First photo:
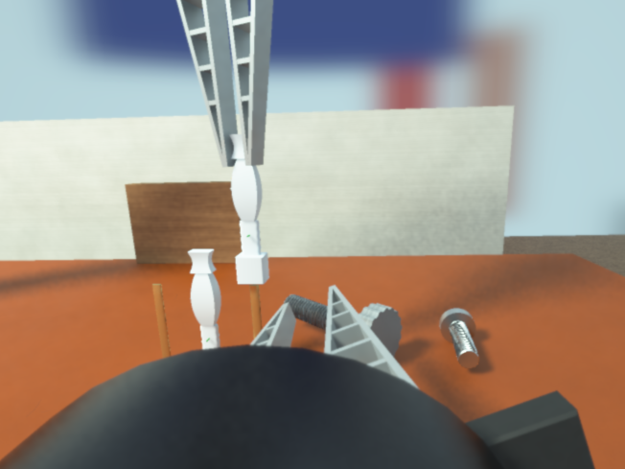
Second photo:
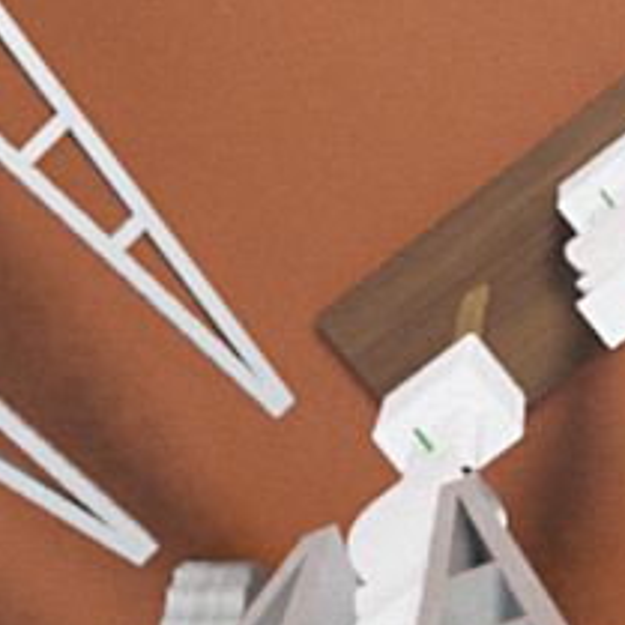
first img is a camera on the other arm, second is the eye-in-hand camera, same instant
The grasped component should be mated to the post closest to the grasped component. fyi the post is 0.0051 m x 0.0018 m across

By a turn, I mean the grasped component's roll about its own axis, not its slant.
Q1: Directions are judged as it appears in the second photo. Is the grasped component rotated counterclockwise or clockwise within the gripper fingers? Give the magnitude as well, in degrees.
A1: counterclockwise, 17 degrees
